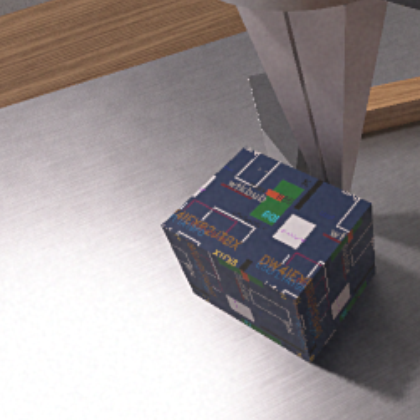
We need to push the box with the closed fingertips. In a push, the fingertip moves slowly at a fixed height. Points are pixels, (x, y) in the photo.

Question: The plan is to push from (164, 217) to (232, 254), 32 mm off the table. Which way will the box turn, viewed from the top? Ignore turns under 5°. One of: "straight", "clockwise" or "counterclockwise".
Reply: counterclockwise
